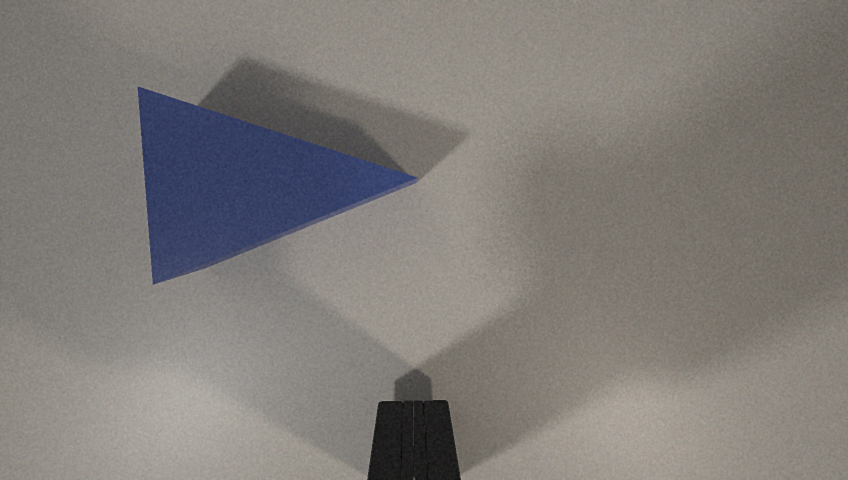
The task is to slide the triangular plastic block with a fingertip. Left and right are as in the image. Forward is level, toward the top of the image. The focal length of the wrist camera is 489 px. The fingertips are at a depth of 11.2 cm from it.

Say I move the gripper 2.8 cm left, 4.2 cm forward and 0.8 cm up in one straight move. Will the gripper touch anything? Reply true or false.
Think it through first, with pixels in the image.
Path of the gripper's tip: [413, 448] to [278, 272]
Height above the table: 0.5 cm to 1.4 cm
After 4.5 cm, a finger hits the triangular plastic block at [257, 241].
Answer: true

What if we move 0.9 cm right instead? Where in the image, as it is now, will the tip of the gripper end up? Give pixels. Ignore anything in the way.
[451, 448]
